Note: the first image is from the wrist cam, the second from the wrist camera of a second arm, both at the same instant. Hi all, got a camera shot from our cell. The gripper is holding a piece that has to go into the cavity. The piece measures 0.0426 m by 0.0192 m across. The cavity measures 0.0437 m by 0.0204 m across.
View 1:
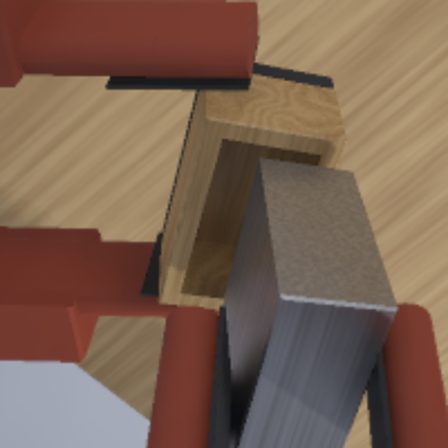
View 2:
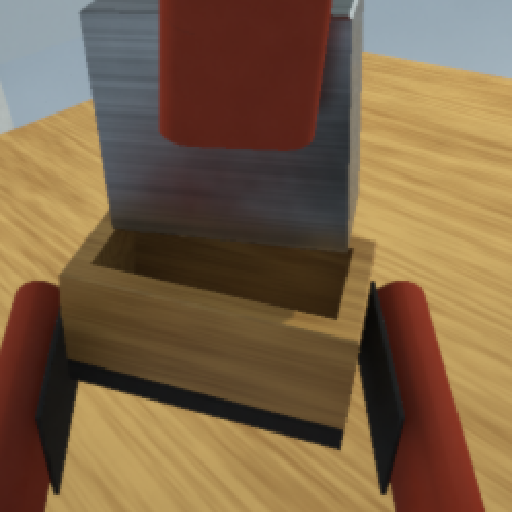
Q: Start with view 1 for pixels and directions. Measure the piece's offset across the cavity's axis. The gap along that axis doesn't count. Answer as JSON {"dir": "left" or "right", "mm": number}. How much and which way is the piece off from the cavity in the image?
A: {"dir": "right", "mm": 7}
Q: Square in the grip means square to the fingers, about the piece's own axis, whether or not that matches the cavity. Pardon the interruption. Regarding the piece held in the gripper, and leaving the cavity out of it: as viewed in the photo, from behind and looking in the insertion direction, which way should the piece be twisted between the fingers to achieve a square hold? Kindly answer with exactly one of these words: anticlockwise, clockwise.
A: anticlockwise
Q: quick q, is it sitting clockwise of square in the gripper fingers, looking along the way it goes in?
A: yes
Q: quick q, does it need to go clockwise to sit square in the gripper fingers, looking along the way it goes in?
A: no
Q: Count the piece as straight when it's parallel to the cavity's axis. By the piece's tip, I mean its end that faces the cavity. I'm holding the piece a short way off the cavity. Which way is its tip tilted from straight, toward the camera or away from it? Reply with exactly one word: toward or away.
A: away
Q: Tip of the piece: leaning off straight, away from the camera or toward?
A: Away
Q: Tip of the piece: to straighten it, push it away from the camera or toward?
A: Toward
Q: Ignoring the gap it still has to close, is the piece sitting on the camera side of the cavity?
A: No
